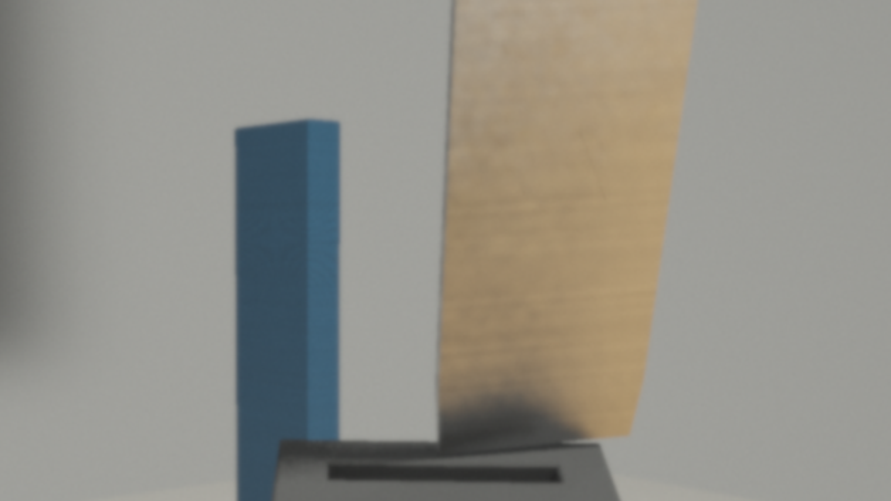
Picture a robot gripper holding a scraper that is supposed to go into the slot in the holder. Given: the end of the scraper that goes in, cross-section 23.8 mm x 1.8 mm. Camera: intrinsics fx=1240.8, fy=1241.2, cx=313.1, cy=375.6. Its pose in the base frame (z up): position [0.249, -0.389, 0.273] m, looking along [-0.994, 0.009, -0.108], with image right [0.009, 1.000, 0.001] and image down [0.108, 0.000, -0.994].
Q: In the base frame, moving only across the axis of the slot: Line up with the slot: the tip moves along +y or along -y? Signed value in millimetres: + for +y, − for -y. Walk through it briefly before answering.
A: Move right ≈ -10.1 mm, along [0.16, 0.99, -0.04]
Move farther from the camera ≈ -6.7 mm, along [-0.93, 0.16, 0.32]
y: -10.1 × 0.99 + -6.7 × 0.16 = -11.1 mm
Answer: -11.1
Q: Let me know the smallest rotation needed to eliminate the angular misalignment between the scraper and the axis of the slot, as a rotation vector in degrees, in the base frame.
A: [0, -6, 0]
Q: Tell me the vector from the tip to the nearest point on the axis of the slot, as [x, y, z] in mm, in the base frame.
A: [4.7, -11.0, -1.7]
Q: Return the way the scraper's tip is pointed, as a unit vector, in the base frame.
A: [-0.41, 0.02, -0.91]
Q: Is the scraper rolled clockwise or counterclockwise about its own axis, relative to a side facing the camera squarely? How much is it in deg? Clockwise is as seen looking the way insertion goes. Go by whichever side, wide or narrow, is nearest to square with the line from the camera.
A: counterclockwise, 20°
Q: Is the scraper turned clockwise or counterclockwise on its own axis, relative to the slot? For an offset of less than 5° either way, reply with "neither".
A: counterclockwise
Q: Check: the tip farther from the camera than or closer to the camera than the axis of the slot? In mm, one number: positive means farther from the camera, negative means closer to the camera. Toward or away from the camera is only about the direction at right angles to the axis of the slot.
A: 6.7
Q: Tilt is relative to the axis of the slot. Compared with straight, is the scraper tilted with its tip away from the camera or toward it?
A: It's tilted with its tip away from the camera.
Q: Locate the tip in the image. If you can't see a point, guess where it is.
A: (534, 443)
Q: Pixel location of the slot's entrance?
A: (443, 472)
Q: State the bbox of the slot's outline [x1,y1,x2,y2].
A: [326, 462, 562, 482]
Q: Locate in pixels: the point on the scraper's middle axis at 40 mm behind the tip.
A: (565, 106)
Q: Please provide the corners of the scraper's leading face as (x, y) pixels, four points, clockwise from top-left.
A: (437, 450), (626, 431), (629, 435), (439, 454)
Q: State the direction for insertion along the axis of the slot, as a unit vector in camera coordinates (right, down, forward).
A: [0.01, 0.91, 0.42]
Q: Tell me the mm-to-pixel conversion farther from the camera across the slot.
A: 4.3
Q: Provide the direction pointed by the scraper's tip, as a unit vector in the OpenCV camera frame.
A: [0.01, 0.86, 0.51]
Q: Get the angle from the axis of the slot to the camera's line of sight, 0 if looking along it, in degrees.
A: 61°
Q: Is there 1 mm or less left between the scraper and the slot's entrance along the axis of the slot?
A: yes
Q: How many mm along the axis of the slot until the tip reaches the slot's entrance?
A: 0.9 mm
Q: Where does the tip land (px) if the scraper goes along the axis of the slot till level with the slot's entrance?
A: (533, 450)
